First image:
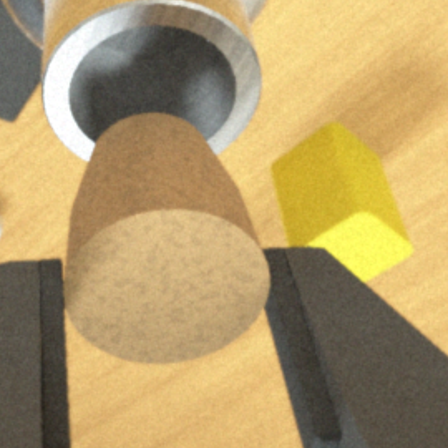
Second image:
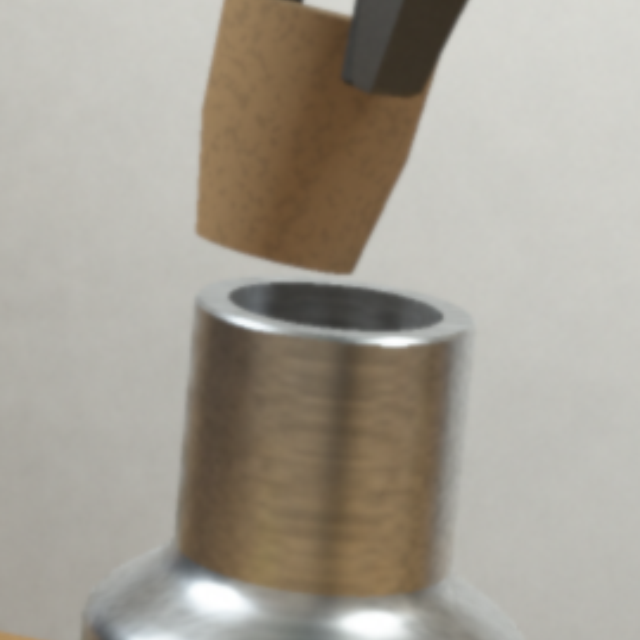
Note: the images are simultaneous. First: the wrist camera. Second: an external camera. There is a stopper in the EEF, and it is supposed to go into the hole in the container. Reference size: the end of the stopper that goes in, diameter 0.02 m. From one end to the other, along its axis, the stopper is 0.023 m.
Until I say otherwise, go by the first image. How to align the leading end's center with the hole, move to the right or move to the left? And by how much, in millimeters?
Right, 1.1 mm

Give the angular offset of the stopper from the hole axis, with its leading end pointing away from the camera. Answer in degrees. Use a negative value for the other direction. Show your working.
If it were straight, the stopper would be seen about 44° from end-on
It's seen about 34° from end-on
Its rear end leans 44 - 34 = 10° nearer to the camera, so its leading end points further from the camera
So: 10

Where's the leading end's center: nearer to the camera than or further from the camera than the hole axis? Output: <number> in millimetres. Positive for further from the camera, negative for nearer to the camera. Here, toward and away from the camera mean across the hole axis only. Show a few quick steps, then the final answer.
The first image: leading end at (150, 167), hole at (152, 97)
The second image: leading end at (274, 252), hole at (335, 305)
Let g be the gap along the axis, d the offset away from the first image's camera, and s the offset to the right in the first image
s ≈ -1.1 mm
In the first image it looks 8.4 mm out along the axis: 0.63 g + 0.78 d + 0.01 s = 8.4
In the second image it looks 4.5 mm out along the axis: 0.98 g - 0.11 d - 0.18 s = 4.5
Solving: g = 5.1 mm, d = 6.6 mm
So: 6.6
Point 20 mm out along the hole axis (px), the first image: (164, 217)
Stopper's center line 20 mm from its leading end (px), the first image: (164, 272)
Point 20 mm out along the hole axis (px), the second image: (355, 99)
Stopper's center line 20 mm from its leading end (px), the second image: (326, 47)
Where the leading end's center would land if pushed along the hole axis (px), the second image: (269, 305)
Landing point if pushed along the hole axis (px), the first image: (147, 139)

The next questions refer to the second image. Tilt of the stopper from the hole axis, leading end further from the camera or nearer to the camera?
Nearer
